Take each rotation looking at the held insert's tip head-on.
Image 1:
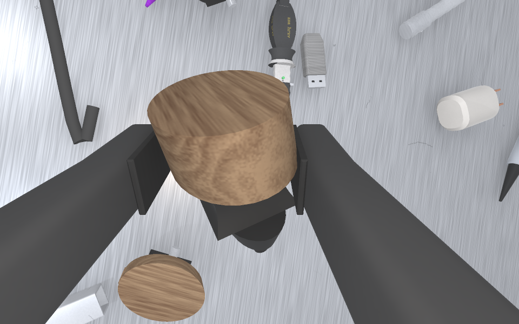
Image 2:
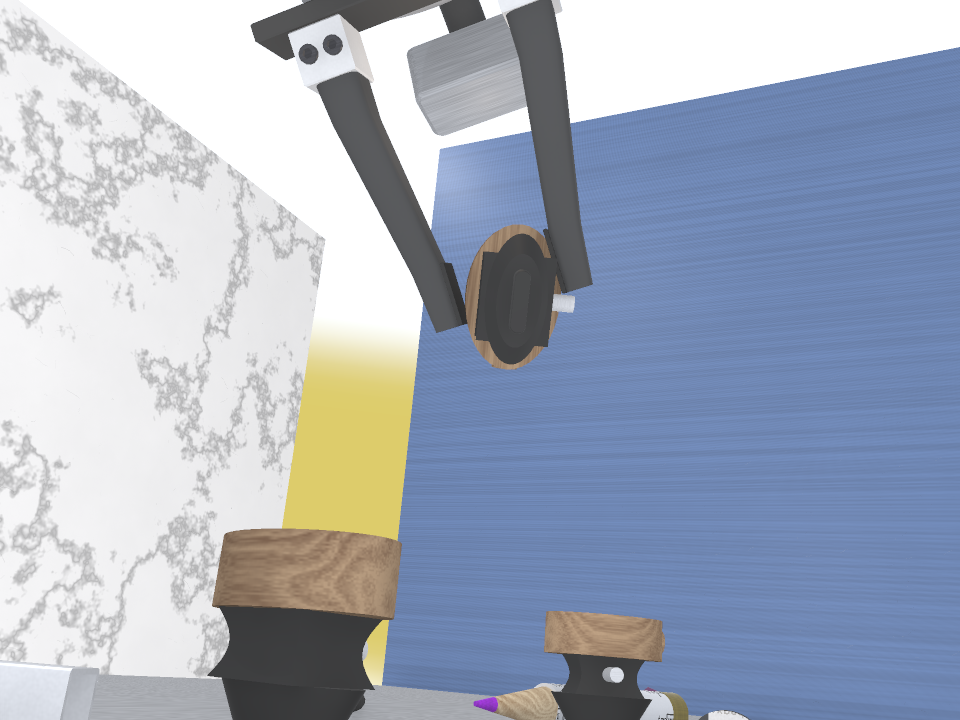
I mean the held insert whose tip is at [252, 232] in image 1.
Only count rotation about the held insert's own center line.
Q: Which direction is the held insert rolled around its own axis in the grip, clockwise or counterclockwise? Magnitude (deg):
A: Clockwise, 24 deg
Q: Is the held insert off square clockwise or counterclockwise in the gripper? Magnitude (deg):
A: Clockwise, 24 deg
